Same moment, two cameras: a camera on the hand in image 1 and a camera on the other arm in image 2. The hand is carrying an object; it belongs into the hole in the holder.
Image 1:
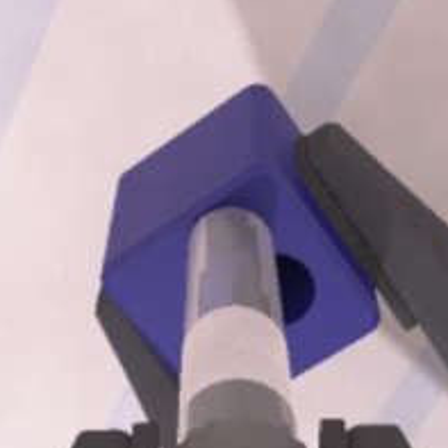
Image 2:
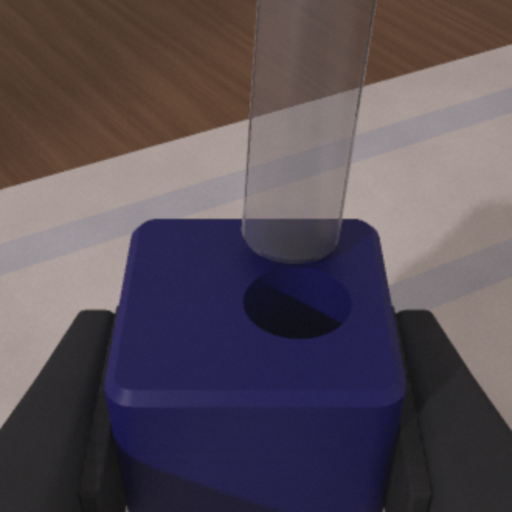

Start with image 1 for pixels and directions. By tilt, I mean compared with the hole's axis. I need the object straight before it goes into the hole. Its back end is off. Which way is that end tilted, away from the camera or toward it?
Toward the camera.
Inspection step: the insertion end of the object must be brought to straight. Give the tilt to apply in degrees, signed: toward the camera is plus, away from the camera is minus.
6°
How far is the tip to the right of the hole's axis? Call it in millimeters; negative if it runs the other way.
-6.3
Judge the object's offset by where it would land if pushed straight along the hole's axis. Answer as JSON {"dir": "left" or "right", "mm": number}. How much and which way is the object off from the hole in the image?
{"dir": "left", "mm": 6.3}
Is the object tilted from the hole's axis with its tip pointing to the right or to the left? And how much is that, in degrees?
left, 1°
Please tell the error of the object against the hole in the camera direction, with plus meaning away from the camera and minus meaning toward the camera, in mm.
-8.7 mm
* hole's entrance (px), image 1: [273, 291]
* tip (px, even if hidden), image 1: [230, 246]
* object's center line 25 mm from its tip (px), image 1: [233, 306]
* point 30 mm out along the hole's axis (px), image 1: [281, 392]
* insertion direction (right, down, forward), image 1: [-0.01, -0.58, 0.82]
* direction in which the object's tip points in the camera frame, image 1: [-0.02, -0.48, 0.88]
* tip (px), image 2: [289, 239]
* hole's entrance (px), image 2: [297, 301]
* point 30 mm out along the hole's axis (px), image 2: [308, 65]
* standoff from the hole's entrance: 1.3 mm
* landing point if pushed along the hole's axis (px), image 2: [289, 247]
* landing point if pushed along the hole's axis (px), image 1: [230, 242]
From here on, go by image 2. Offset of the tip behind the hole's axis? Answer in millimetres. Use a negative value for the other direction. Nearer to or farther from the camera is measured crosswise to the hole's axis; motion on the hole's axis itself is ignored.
10.7
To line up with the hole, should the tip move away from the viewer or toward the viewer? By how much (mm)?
toward, 10.7 mm
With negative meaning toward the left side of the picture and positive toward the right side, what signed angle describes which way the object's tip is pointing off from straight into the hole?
-4°
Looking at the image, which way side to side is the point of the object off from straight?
Left
